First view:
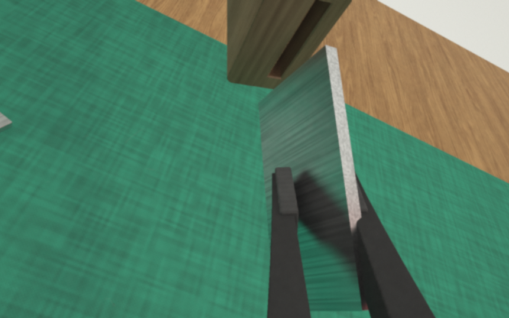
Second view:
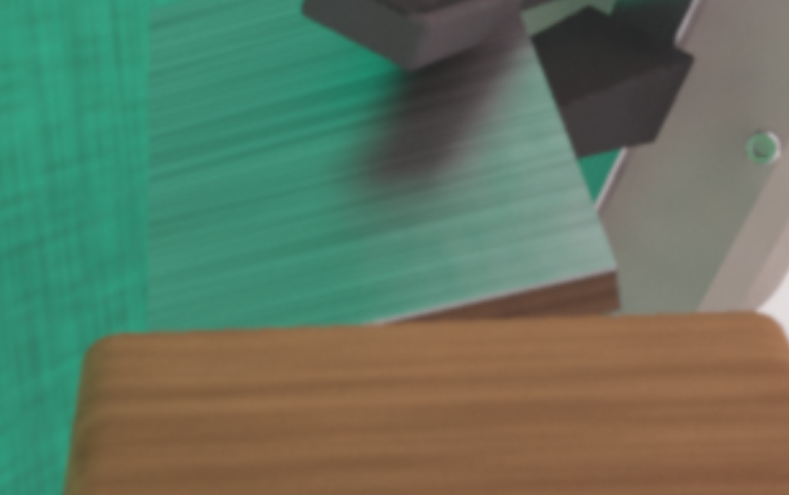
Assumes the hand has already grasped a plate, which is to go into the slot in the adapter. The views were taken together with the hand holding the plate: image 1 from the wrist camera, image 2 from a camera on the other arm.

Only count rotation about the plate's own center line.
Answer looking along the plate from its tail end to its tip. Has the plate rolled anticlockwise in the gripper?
No
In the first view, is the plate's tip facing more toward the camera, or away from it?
Away
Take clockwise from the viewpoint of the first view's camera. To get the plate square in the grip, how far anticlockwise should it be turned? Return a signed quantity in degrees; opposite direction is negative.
30.7
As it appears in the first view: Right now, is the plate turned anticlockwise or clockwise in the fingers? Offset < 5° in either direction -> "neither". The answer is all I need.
Clockwise
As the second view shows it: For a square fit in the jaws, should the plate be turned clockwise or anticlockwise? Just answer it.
Clockwise
